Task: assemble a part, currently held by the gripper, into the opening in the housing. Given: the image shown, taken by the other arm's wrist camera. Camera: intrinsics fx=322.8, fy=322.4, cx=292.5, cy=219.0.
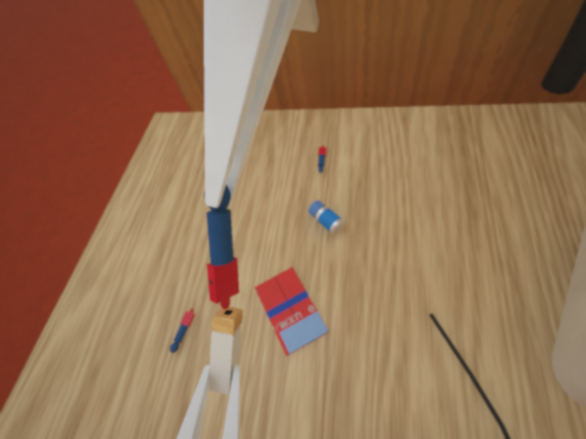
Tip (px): (225, 308)
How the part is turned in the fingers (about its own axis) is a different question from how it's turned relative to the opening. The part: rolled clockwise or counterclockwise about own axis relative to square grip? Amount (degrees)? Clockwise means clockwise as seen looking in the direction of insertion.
Hard to tell from this view: probably between 52 degrees clockwise and 6 degrees clockwise. A closer look or another angle would help.
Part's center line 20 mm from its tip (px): (222, 260)
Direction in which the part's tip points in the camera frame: [0.01, 0.96, 0.27]
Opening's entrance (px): (228, 312)
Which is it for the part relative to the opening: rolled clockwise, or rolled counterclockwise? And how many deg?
Unclear from this view: probably between 42 degrees clockwise and 5 degrees counterclockwise. A closer look or another angle would help.
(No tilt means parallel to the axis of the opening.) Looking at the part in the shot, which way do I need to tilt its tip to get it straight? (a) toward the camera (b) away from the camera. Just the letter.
a
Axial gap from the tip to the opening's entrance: 2 mm
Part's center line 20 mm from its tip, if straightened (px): (228, 259)
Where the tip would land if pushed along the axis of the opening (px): (225, 313)
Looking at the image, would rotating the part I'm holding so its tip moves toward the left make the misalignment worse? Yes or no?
No
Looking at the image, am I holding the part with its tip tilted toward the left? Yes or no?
No
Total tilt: 8 degrees
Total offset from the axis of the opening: 1 mm
